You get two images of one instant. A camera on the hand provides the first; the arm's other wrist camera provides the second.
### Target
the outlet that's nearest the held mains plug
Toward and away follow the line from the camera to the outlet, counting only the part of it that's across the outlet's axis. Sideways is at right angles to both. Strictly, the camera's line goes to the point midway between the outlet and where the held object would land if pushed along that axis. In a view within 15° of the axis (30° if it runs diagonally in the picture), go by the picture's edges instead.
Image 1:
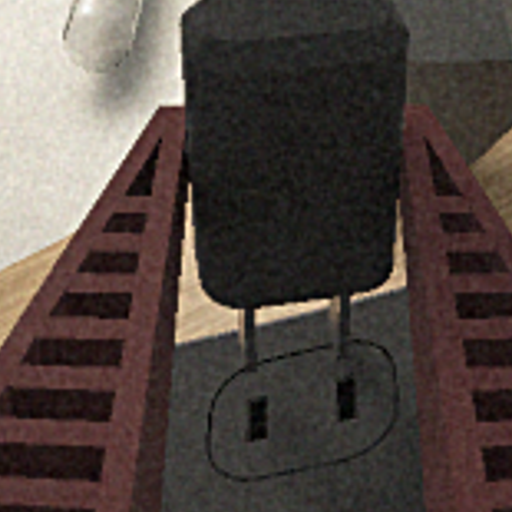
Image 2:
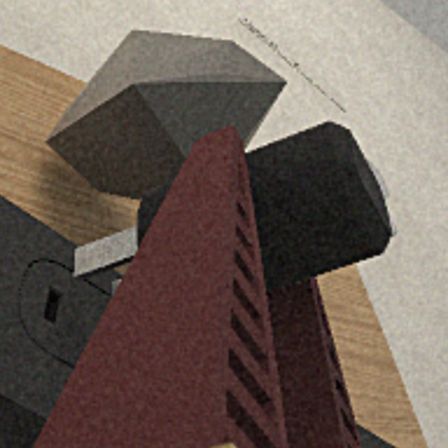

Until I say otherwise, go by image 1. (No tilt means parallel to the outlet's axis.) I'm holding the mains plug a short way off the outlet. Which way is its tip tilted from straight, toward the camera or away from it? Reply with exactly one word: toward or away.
away
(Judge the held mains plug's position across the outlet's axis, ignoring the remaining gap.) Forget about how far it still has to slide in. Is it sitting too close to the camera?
No
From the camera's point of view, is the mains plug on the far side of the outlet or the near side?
The far side
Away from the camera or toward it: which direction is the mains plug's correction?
Toward the camera.
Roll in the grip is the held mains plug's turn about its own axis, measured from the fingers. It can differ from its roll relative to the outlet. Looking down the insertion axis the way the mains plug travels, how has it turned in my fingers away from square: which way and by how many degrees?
Counterclockwise, 11 degrees
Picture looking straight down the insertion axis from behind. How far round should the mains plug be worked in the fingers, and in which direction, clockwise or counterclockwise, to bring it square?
11° clockwise
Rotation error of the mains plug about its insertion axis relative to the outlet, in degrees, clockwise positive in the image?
-11
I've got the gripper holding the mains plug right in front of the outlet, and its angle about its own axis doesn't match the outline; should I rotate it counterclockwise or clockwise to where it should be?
Rotate it 11° clockwise.
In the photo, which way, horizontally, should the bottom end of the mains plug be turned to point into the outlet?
Right
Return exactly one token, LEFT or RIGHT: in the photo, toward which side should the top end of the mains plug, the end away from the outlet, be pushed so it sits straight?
LEFT
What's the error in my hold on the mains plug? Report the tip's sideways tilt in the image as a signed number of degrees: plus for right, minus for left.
-18°
